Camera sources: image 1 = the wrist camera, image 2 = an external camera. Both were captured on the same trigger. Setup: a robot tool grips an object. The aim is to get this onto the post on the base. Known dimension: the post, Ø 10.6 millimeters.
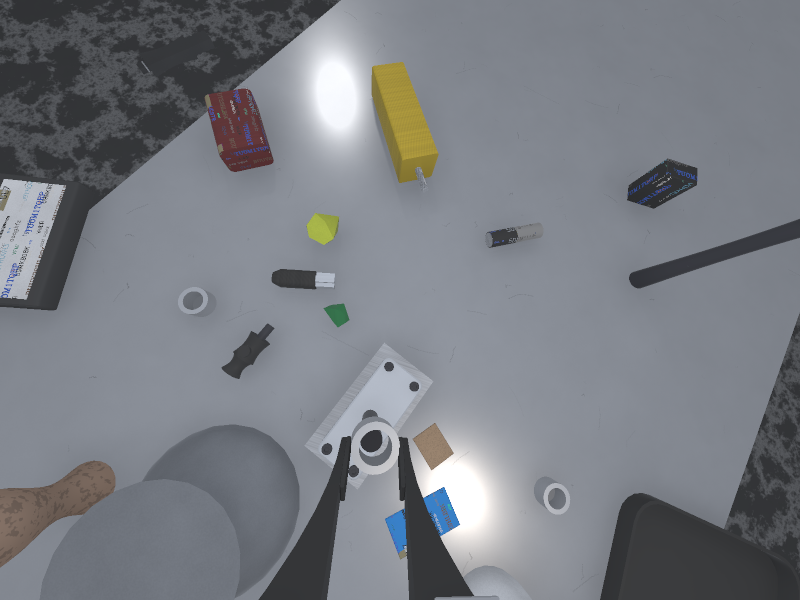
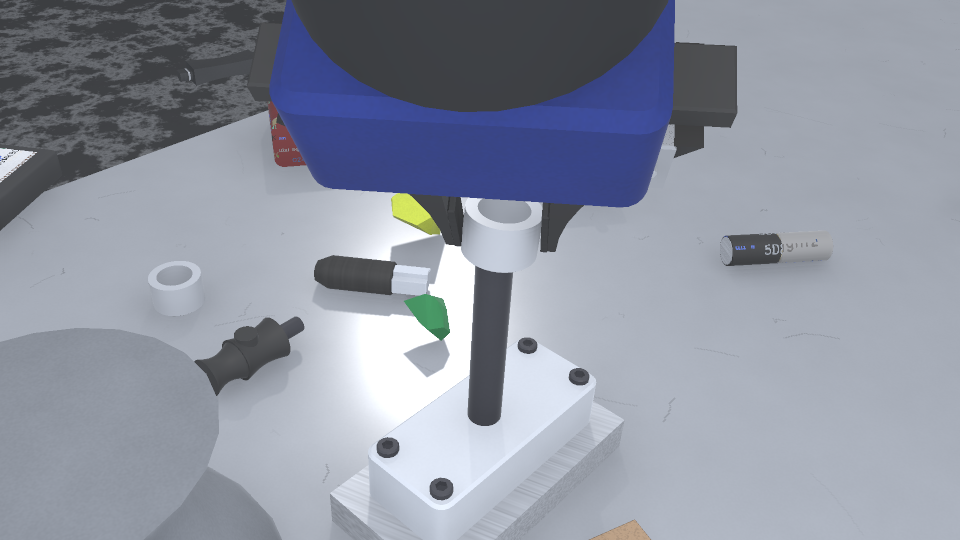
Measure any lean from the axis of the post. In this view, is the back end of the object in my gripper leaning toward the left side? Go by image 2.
No
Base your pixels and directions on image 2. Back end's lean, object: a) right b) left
a
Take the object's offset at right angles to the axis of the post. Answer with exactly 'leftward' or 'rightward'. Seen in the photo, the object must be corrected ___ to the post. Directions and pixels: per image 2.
leftward
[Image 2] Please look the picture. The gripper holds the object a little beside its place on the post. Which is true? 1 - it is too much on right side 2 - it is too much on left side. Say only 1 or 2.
1
